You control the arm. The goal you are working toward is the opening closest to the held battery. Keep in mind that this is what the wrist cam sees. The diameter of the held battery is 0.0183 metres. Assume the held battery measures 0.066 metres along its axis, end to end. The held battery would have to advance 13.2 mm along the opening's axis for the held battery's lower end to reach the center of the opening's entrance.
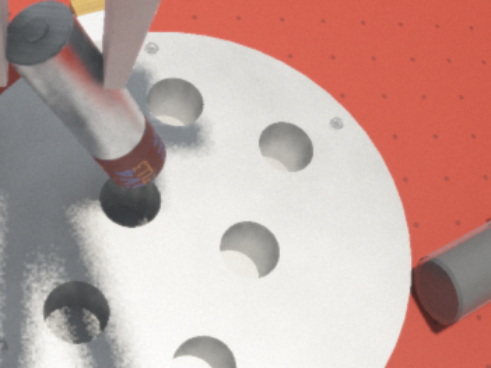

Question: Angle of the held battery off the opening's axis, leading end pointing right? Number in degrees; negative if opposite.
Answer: 26

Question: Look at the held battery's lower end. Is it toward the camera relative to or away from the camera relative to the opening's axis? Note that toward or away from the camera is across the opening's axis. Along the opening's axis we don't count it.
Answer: Away

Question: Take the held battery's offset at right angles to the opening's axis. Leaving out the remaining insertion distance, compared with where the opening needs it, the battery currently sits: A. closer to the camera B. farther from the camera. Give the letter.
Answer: B
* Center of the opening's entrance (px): (130, 199)
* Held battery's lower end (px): (136, 159)
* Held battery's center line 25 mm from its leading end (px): (104, 117)
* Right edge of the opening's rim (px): (160, 207)
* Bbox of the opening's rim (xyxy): [99, 171, 161, 227]
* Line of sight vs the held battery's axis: 34°
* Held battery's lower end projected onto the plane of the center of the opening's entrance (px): (131, 180)
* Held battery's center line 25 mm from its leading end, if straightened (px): (148, 113)
